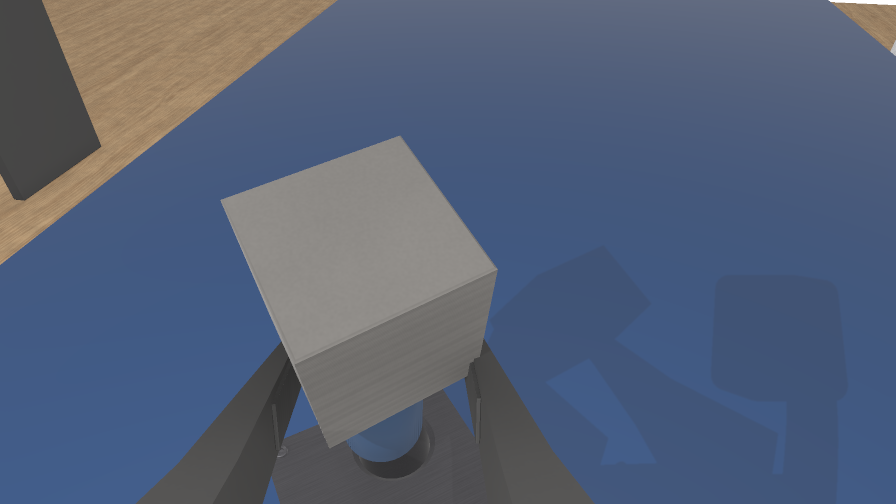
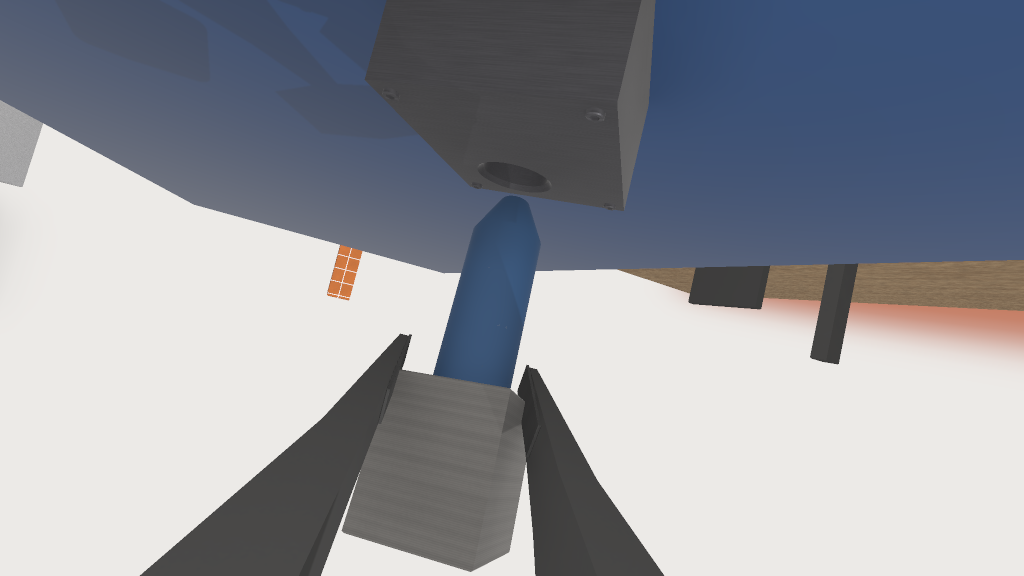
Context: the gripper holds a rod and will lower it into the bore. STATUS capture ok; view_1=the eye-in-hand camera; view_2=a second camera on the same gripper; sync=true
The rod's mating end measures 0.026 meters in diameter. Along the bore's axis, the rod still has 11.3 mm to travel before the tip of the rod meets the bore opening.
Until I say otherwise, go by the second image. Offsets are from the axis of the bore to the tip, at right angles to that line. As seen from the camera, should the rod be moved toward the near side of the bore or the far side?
far
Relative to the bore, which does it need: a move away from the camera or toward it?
away
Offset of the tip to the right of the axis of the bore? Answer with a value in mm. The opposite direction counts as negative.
3
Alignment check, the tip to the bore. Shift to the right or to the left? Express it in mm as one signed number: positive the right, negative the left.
-3
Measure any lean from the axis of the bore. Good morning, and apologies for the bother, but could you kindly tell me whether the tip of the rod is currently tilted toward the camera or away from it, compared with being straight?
Away
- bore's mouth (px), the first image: [393, 442]
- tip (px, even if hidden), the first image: [384, 436]
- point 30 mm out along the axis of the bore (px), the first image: [388, 389]
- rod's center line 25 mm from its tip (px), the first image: [381, 411]
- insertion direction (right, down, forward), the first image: [0.00, 0.79, 0.61]
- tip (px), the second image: [515, 204]
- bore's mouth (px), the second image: [514, 178]
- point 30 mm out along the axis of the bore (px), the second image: [496, 250]
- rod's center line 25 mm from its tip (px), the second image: [501, 261]
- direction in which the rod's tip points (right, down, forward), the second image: [0.21, -0.91, 0.36]
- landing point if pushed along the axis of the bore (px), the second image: [522, 176]
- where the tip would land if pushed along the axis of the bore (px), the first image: [386, 454]
